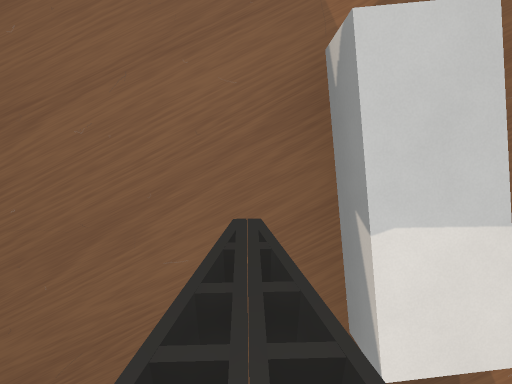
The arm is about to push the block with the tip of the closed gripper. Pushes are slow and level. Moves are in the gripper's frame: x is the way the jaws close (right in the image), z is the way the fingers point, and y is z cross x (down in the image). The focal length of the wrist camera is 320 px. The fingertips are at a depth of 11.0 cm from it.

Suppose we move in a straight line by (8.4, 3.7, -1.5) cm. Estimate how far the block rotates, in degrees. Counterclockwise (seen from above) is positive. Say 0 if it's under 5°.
30

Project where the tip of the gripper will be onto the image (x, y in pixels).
(480, 344)

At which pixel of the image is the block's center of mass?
(412, 192)
